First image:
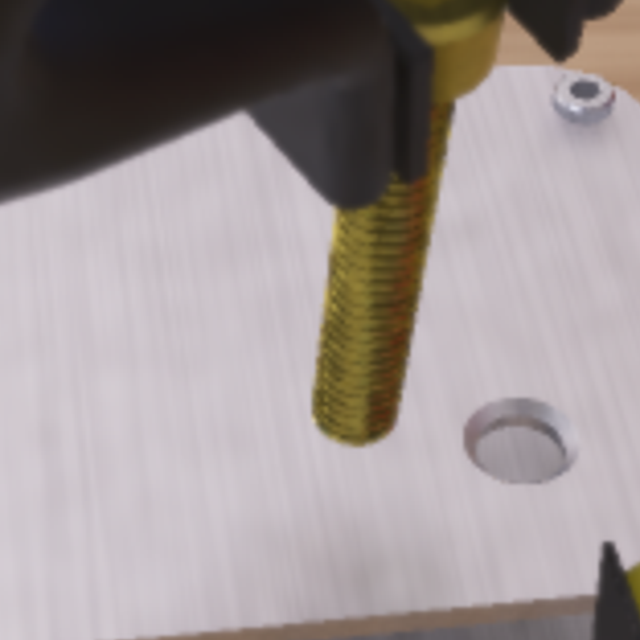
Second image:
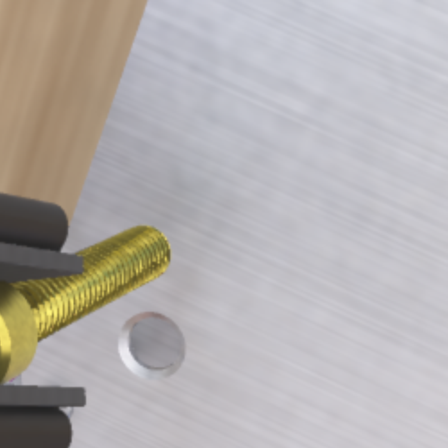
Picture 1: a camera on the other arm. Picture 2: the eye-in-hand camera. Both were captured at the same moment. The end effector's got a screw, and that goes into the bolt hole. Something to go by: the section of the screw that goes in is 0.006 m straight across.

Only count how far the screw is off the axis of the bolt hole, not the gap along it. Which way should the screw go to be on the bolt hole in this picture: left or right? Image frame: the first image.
right
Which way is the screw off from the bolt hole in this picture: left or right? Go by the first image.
left
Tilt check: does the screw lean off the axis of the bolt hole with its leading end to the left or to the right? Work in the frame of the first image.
Left
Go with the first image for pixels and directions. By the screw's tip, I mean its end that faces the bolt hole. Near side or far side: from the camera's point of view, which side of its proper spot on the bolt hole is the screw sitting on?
Near side
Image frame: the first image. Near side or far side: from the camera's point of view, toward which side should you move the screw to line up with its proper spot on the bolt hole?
Far side
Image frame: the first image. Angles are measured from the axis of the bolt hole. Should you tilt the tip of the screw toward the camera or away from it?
toward
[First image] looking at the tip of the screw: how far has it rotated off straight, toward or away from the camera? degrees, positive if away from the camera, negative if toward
+5°
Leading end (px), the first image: (354, 412)
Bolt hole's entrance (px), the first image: (521, 440)
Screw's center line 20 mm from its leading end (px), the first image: (385, 212)
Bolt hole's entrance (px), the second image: (151, 346)
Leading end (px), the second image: (146, 251)
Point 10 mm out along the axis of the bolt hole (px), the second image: (125, 370)
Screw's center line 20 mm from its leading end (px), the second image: (62, 293)
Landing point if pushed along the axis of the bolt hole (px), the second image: (167, 237)
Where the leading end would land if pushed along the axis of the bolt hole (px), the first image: (350, 488)
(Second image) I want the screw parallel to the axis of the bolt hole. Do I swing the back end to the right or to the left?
Right
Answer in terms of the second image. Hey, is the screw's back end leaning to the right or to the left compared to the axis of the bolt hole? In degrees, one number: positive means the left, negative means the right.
6
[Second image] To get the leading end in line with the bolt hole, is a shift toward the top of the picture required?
No
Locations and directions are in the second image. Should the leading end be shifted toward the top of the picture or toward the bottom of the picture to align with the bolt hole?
Down
